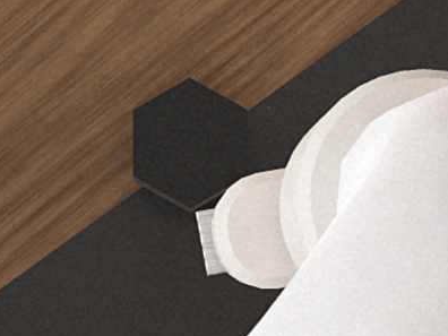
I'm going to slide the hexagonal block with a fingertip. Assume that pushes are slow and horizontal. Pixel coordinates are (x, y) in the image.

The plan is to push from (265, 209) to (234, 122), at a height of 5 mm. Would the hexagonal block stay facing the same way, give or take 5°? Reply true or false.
false
